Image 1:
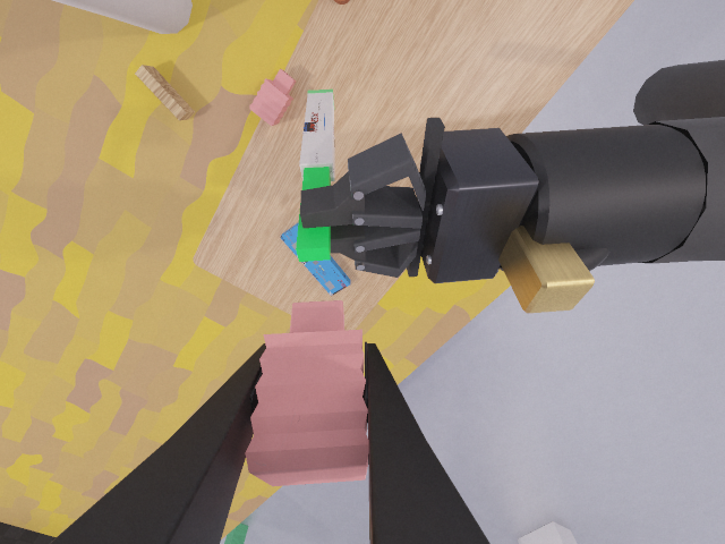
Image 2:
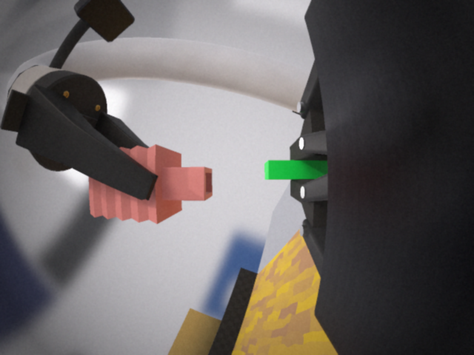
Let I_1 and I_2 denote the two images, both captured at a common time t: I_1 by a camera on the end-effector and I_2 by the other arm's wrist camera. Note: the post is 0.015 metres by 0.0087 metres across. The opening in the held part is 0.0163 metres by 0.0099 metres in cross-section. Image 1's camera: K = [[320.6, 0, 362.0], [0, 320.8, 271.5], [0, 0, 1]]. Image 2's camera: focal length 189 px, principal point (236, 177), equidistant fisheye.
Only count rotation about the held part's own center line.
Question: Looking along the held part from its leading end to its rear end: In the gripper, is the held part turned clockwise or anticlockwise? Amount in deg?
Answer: 0°
